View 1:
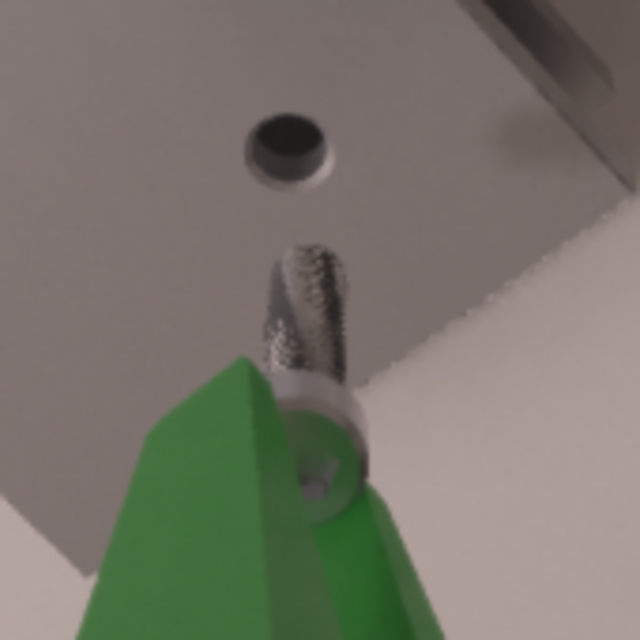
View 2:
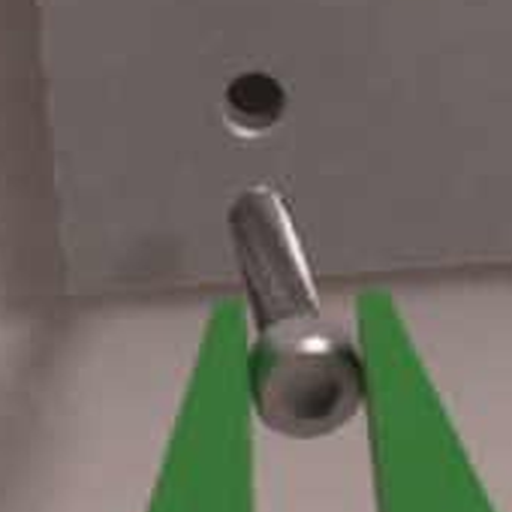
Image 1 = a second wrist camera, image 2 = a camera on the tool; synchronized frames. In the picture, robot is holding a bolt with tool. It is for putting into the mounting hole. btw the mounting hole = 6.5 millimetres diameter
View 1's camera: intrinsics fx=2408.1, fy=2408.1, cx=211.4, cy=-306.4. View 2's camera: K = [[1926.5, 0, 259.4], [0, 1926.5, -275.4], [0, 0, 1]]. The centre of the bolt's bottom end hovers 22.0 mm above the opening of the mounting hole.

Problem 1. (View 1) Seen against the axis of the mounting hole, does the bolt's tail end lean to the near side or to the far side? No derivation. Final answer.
near side
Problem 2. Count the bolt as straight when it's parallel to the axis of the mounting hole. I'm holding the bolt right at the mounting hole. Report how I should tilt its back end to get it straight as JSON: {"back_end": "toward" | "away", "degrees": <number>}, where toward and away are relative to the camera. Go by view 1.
{"back_end": "away", "degrees": 9}
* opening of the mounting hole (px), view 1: (289, 152)
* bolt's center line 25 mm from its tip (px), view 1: (299, 435)
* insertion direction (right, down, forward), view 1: [0.05, -0.32, 0.94]
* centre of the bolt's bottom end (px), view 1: (309, 279)
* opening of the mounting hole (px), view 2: (254, 103)
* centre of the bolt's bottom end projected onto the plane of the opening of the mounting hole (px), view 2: (256, 126)
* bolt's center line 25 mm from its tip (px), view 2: (301, 363)
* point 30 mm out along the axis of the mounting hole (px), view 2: (257, 226)
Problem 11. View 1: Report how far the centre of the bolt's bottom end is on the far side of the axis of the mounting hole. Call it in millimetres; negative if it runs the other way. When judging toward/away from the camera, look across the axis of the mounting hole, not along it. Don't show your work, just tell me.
-1.7
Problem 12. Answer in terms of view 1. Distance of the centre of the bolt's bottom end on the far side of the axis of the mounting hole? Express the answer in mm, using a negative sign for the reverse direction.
-1.7
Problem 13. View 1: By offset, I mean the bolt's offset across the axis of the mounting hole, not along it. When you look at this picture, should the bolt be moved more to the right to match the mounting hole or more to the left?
left
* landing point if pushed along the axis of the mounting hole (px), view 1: (312, 136)
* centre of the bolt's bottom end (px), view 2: (258, 214)
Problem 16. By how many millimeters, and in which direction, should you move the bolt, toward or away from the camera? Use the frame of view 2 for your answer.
2.5 mm toward the camera
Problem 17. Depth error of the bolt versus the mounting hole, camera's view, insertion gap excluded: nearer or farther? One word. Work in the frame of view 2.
farther
